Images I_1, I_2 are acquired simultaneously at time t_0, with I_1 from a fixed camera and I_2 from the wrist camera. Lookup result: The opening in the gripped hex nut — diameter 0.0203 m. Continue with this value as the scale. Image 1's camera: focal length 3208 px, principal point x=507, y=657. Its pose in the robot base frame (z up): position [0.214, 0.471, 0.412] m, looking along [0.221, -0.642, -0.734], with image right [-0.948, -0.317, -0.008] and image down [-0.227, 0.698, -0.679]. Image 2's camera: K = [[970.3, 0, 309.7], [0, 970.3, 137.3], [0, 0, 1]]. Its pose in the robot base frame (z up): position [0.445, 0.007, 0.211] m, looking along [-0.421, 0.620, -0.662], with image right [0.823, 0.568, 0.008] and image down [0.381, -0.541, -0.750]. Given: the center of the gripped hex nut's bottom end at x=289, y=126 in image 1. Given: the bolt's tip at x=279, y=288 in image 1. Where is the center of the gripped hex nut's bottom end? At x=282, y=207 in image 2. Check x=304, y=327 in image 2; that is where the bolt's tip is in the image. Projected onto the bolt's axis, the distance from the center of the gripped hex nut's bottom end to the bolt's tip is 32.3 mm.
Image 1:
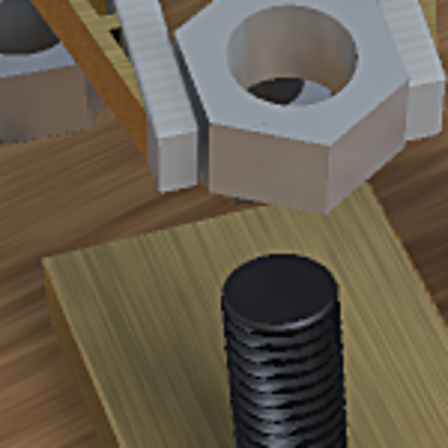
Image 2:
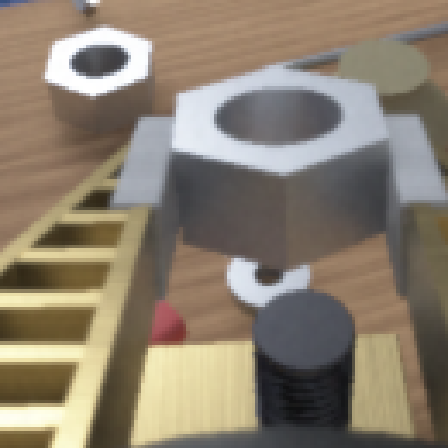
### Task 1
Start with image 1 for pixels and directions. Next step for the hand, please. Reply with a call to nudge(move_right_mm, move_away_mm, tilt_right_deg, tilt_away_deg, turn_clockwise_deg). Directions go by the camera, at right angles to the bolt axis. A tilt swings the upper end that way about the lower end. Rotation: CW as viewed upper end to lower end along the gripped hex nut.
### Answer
nudge(-3.5, -1.1, -4, 13, 0)

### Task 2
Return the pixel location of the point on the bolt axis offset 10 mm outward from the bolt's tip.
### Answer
x=275, y=241

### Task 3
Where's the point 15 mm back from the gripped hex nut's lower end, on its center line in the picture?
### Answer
x=291, y=63

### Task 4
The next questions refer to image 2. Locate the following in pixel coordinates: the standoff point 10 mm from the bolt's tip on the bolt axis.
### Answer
x=304, y=293

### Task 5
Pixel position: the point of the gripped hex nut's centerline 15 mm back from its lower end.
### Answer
x=279, y=126

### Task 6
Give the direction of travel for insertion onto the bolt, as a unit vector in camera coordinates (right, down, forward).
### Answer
[-0.01, 0.75, 0.66]

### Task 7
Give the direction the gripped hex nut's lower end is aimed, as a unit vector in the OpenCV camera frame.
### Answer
[0.02, 0.88, 0.47]

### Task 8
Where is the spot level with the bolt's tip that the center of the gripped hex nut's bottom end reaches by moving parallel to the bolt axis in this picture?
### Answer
x=284, y=329

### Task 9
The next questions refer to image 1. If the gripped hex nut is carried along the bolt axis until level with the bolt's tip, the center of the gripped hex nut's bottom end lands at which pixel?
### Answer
x=300, y=283
